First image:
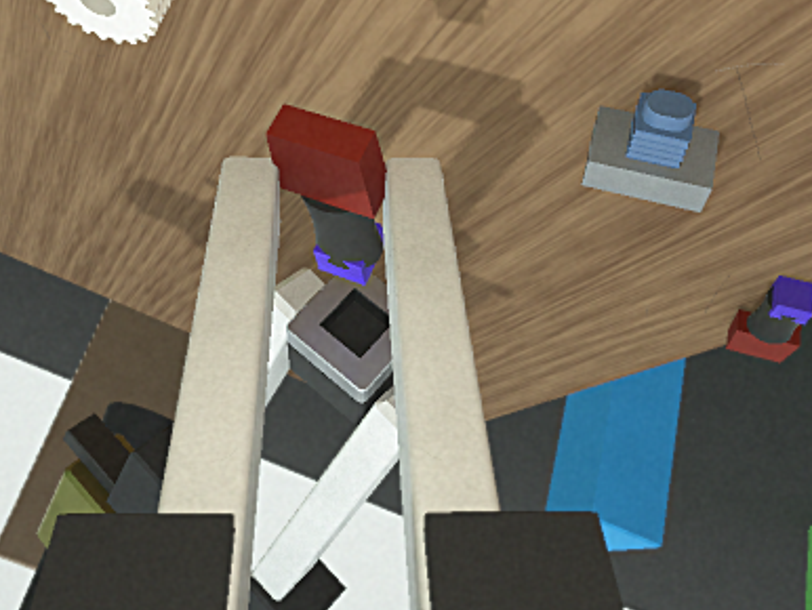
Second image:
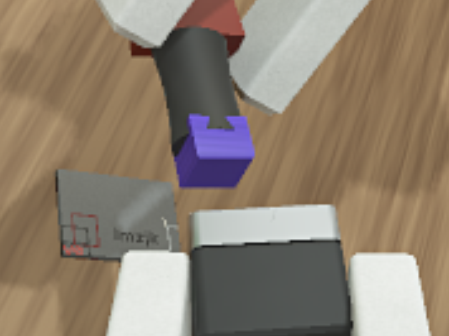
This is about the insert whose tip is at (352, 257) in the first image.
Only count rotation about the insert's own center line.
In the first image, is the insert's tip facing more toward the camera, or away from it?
away
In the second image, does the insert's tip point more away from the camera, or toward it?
toward
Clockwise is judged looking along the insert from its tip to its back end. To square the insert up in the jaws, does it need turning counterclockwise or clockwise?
clockwise
